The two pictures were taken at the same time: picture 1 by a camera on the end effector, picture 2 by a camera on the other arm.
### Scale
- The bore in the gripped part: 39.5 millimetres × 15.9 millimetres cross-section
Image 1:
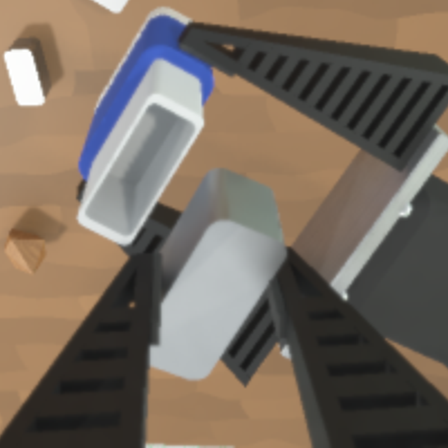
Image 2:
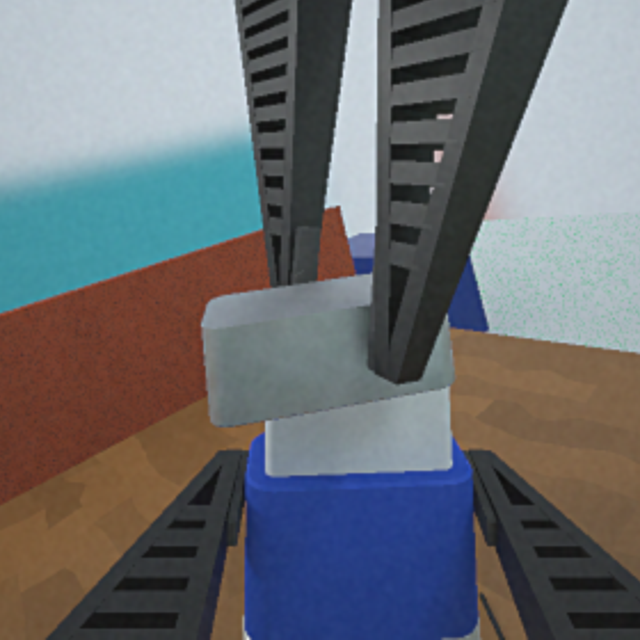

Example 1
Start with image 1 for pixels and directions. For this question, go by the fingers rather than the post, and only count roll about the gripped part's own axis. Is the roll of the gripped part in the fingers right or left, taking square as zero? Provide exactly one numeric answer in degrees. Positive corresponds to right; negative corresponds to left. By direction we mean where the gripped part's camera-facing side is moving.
27

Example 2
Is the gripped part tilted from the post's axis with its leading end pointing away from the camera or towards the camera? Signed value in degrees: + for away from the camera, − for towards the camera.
-7

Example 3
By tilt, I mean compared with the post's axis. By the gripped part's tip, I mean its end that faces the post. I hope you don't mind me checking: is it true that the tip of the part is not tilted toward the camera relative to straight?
No

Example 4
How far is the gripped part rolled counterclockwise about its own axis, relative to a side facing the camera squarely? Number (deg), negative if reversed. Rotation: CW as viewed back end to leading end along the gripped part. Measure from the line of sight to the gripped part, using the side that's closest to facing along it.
-29

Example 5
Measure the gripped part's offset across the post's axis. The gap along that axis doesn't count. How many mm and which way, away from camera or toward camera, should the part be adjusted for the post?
17.0 mm toward the camera.

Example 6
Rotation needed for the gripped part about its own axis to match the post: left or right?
right

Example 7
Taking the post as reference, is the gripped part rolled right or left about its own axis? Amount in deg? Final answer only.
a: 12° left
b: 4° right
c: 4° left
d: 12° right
c

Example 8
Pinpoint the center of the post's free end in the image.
(140, 170)

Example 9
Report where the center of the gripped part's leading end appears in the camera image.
(206, 242)

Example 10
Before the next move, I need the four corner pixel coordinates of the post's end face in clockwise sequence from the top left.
(152, 90), (207, 119), (127, 248), (74, 221)

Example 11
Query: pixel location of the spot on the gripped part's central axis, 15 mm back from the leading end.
(208, 302)

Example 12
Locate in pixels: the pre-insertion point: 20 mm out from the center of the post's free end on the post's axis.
(132, 231)

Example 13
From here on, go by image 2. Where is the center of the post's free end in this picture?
(354, 351)

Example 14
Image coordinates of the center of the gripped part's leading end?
(331, 382)

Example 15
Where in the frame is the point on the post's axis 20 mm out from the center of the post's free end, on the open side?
(353, 258)

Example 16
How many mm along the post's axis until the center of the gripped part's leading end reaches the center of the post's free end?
2.6 mm

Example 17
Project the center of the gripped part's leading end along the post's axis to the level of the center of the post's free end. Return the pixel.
(331, 398)

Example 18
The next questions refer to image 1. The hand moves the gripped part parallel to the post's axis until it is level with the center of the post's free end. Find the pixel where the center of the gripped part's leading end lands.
(205, 234)
